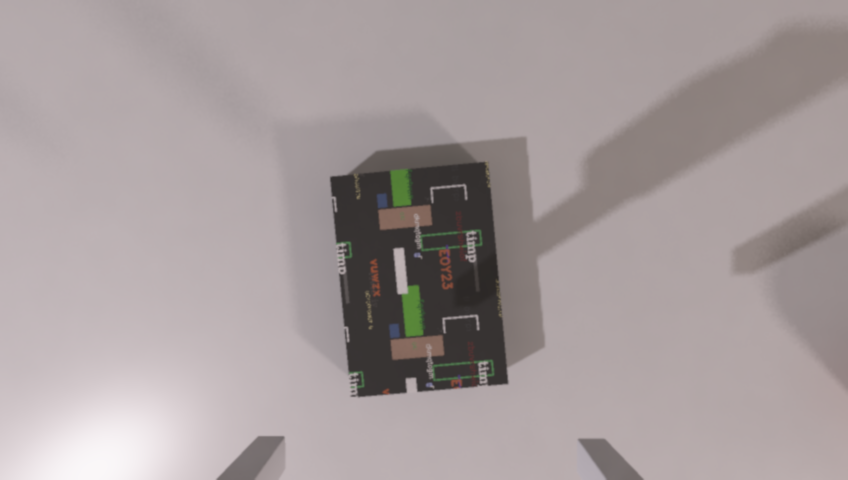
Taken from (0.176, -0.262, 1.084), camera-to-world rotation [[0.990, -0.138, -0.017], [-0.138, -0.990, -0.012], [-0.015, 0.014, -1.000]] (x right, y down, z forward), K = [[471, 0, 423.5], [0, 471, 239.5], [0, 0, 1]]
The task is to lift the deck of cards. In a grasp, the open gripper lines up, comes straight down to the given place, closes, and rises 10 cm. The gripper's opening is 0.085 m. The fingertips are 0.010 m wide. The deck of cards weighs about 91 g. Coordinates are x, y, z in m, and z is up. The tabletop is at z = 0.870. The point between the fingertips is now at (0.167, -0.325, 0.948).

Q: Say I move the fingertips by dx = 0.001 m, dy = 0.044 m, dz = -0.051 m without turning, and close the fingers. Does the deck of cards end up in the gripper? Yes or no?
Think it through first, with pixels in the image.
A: Open fingertips: (311, 284) and (524, 285)
Their height above the table: 0.027 m
Way in: clear.
Between the pads: nothing. They close 0.008 m short of it.
Answer: No
